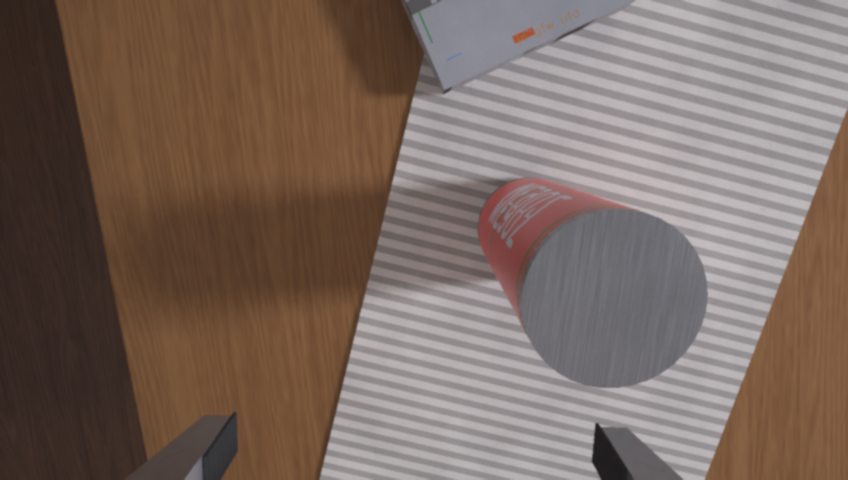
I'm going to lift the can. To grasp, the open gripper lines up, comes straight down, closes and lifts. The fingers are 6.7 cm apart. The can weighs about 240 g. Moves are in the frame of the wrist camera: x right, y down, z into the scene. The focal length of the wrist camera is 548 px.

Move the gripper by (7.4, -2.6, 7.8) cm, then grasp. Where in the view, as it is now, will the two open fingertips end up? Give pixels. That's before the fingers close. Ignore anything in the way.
(541, 270) and (743, 277)

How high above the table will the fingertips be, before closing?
10.8 cm

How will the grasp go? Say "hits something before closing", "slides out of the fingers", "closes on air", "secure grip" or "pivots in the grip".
hits something before closing

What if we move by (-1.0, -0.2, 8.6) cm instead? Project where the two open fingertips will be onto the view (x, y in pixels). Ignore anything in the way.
(292, 339) and (486, 345)

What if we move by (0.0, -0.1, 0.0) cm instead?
(237, 424) and (593, 435)

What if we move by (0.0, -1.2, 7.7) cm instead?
(317, 312) and (520, 318)
